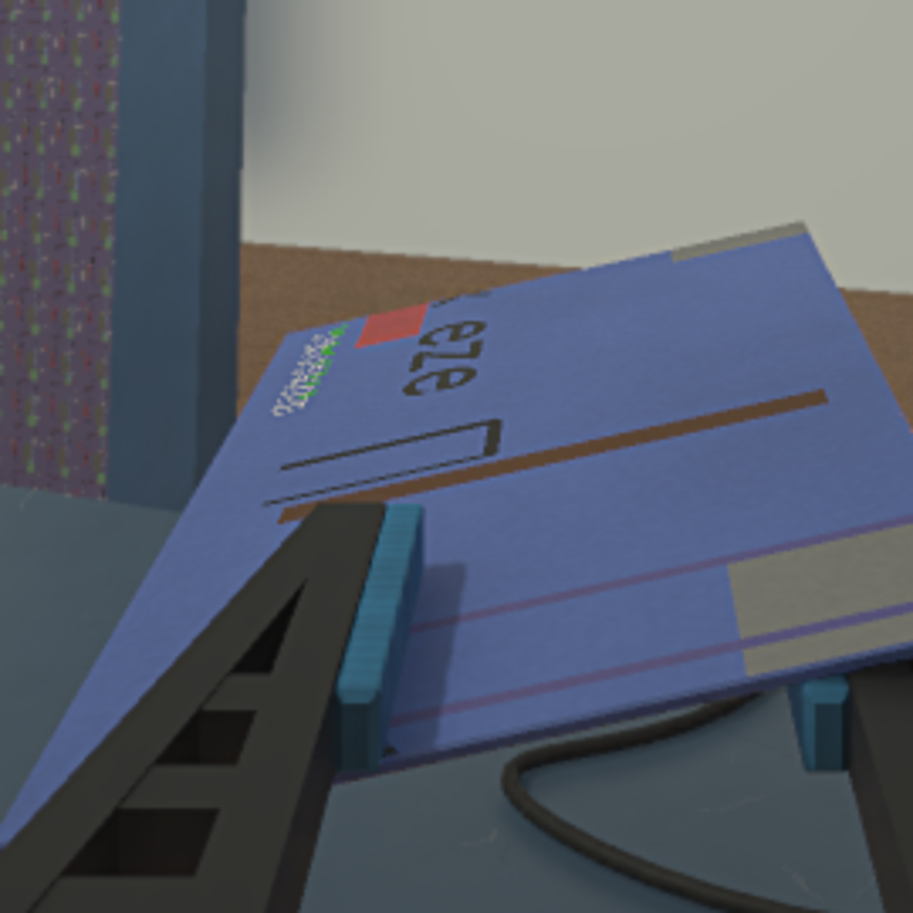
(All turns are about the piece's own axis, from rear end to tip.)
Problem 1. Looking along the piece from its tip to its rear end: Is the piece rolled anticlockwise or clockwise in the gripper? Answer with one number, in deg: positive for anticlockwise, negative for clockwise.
-12
